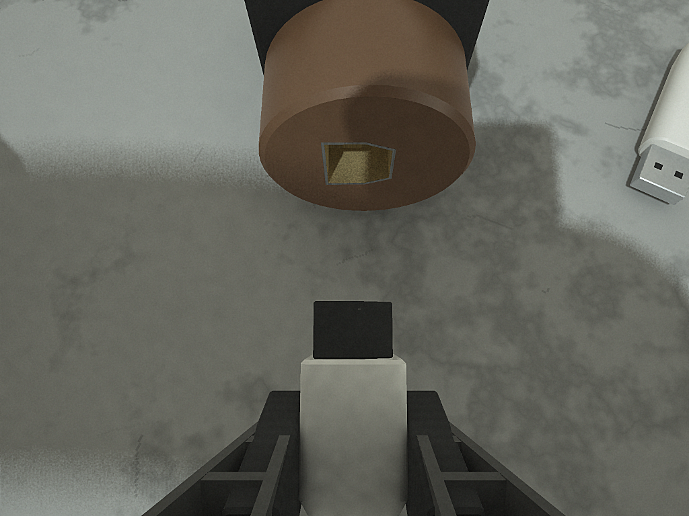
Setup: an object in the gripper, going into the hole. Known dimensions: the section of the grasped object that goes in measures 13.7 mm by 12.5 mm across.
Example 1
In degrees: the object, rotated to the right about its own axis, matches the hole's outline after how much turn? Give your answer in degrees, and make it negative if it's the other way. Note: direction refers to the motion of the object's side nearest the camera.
0

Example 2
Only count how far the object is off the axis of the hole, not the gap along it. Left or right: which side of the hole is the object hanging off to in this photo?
left

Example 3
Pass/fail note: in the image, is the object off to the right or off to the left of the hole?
Off to the left

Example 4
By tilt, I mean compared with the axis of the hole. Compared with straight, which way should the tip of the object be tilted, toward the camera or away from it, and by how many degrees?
Away from the camera, 12°

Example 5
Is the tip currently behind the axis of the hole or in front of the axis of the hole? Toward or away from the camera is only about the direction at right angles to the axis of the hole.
in front
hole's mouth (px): (358, 164)
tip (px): (353, 303)
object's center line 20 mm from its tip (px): (353, 424)
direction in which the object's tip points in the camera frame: [0.00, -0.99, 0.15]
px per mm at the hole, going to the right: 5.0
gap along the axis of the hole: 29.6 mm
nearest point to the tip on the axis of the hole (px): (360, 307)
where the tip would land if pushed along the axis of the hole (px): (352, 156)
